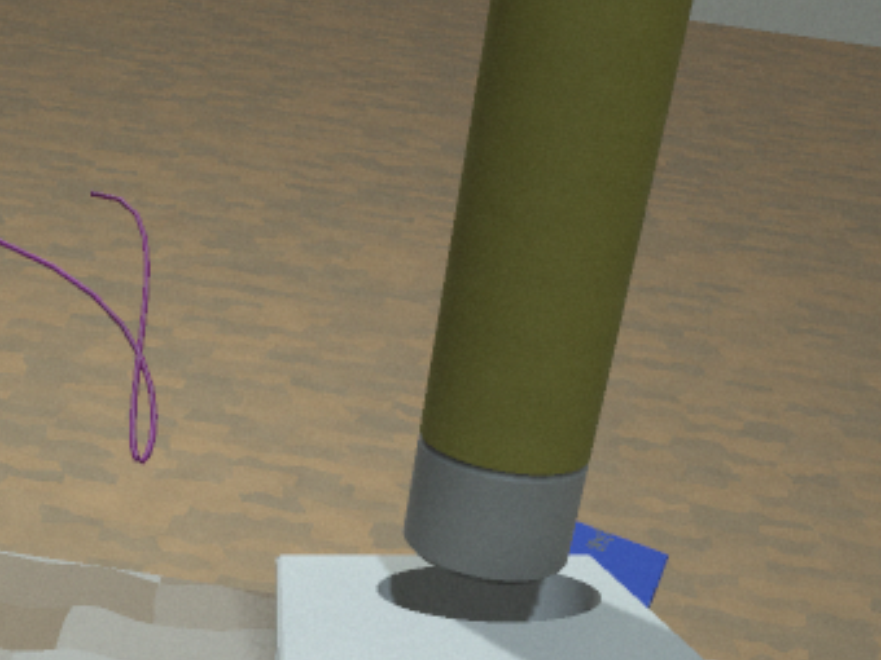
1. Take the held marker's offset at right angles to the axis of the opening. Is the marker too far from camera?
Yes
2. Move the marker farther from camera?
No
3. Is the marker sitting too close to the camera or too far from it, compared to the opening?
Too far
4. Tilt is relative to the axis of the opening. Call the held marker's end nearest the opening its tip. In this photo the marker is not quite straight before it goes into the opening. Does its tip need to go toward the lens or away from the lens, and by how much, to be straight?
Toward the lens, 11°
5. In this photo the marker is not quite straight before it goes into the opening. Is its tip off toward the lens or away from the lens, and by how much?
Away from the lens, 11°
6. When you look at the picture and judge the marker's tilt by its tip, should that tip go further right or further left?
The tip should go further right.
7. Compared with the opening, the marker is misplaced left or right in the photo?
Left
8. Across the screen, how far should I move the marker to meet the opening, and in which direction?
1 mm to the right
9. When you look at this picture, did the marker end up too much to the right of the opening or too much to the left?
left
